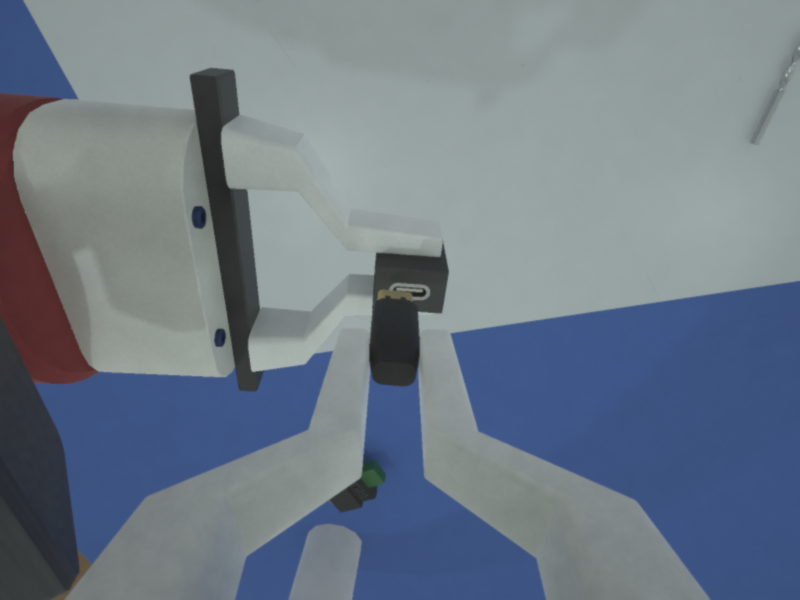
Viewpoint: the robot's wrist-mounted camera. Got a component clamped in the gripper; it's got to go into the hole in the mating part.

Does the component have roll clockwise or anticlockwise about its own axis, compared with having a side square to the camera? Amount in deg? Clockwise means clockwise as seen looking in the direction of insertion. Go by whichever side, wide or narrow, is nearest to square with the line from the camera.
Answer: 6° clockwise

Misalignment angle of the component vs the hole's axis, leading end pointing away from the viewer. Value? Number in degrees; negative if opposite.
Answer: 0

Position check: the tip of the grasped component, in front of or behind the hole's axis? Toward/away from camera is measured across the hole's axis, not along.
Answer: in front

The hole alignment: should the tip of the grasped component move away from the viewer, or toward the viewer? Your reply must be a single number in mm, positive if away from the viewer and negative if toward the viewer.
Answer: +2.2

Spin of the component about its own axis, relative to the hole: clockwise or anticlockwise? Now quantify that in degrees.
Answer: 2° clockwise

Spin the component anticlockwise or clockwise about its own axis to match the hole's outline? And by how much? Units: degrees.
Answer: 2° anticlockwise

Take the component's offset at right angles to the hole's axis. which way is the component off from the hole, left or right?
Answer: left

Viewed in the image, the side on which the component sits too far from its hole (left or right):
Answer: Left

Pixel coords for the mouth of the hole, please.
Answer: [409, 291]

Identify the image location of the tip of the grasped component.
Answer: [395, 294]

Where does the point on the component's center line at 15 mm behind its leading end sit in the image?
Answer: [394, 332]

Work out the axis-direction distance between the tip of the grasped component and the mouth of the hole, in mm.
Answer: 4.7

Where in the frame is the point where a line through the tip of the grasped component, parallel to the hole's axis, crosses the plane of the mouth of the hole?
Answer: [395, 284]

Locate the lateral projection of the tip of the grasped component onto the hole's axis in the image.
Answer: [410, 301]

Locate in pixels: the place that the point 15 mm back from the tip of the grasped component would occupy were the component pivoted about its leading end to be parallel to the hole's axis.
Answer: [394, 332]
